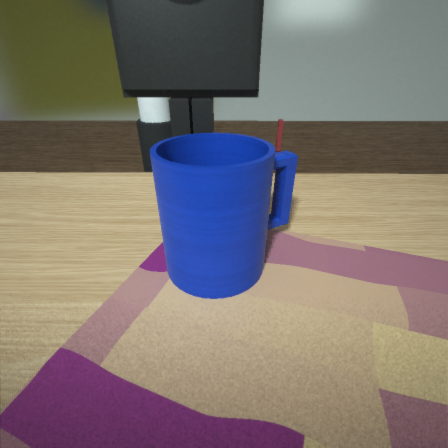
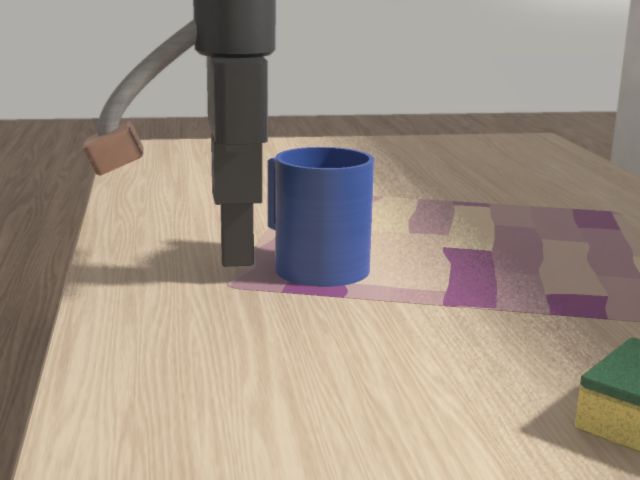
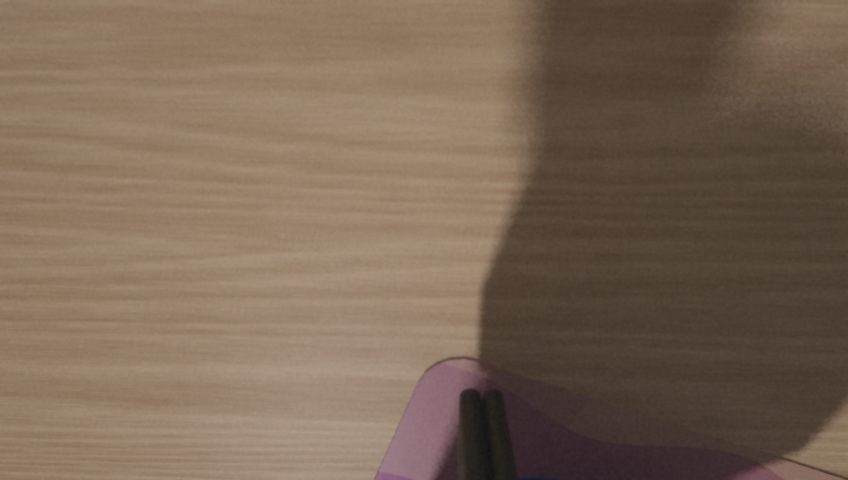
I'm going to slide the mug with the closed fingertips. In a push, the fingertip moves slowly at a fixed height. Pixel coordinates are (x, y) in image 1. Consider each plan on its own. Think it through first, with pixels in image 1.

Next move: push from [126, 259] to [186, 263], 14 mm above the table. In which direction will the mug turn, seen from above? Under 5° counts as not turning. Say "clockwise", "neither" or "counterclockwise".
Center of mass: [222, 217]
Looking along the push, its line passes 23 mm right of the center of mass.
Pushing on the right turns it counterclockwise.
Answer: counterclockwise

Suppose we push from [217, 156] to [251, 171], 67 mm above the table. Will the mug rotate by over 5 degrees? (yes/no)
Center of mass: [222, 217]
Looking along the push, its line passes 27 mm left of the center of mass.
Pushing on the left turns it clockwise.
Answer: yes
